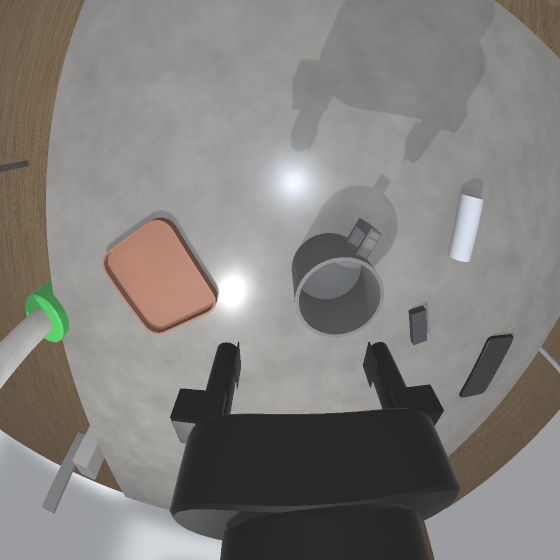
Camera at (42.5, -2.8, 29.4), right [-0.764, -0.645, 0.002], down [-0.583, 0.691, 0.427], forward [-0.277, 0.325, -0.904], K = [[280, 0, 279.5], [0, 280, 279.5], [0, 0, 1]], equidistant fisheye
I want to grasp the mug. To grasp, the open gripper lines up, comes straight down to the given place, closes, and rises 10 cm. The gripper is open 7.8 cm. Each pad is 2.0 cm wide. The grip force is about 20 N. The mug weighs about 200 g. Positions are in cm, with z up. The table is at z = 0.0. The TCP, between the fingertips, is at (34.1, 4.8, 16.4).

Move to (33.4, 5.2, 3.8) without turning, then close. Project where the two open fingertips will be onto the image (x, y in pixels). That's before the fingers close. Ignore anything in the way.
(258, 278) and (334, 279)

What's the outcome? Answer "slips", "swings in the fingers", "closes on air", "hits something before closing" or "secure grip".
secure grip
